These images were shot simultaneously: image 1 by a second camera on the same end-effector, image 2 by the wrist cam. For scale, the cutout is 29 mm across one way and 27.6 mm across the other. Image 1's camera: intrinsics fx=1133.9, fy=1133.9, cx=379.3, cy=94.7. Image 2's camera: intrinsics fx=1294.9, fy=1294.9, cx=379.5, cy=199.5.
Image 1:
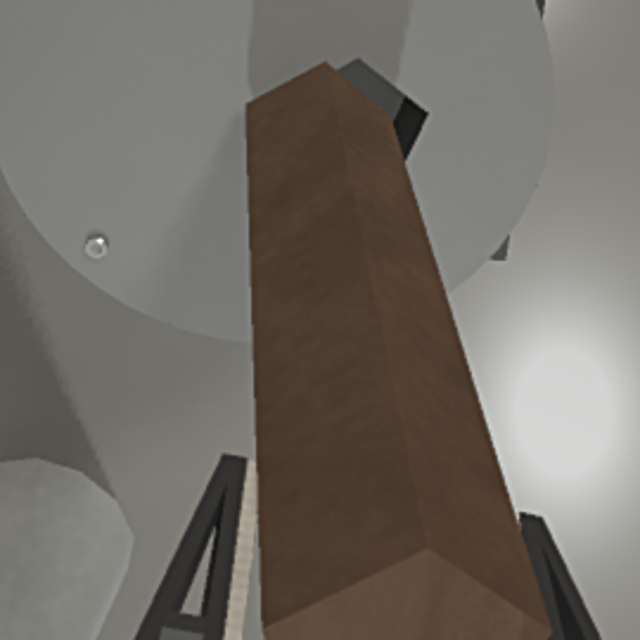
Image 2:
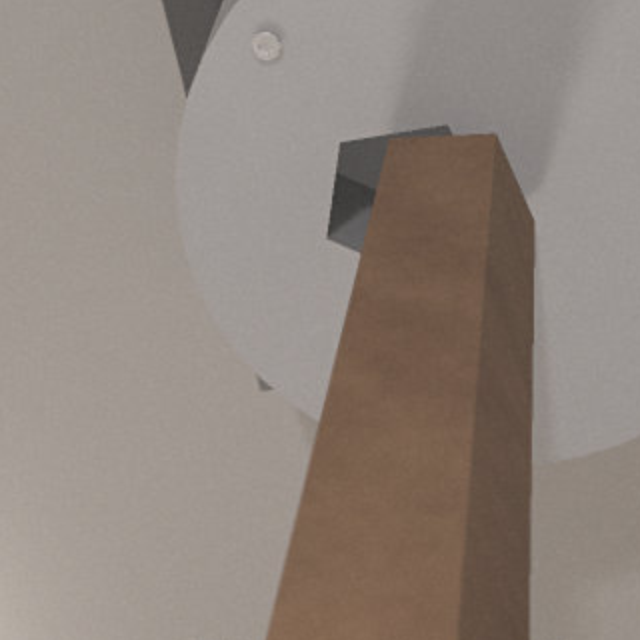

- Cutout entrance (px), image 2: [405, 200]
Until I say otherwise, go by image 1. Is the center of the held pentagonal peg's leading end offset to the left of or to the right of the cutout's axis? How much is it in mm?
Left, 7.1 mm
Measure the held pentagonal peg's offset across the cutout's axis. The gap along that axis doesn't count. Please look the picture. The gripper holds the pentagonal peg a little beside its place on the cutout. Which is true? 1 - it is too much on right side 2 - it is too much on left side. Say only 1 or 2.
2
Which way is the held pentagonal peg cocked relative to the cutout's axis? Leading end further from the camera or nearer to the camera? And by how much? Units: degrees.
Further, 2°
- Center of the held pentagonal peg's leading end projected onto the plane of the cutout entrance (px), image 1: [316, 126]
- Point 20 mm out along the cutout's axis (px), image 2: [409, 255]
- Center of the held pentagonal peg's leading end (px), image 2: [448, 201]
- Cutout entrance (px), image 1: [352, 129]
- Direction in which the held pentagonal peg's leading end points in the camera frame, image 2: [0.11, -0.47, 0.88]
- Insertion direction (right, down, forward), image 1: [0.01, -0.42, 0.91]
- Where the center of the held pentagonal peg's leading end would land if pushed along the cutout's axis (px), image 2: [447, 194]
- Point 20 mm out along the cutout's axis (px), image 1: [349, 179]
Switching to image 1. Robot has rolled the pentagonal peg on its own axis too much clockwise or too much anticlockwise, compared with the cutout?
clockwise
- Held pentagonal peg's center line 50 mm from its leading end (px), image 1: [338, 272]
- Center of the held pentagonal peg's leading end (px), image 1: [315, 132]
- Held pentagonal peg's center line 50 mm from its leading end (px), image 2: [423, 377]
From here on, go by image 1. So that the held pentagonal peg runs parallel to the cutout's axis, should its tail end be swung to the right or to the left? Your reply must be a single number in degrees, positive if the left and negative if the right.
7
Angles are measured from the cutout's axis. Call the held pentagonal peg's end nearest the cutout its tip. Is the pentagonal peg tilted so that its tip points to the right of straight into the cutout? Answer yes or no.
no
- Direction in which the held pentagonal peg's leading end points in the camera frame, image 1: [-0.12, -0.40, 0.91]
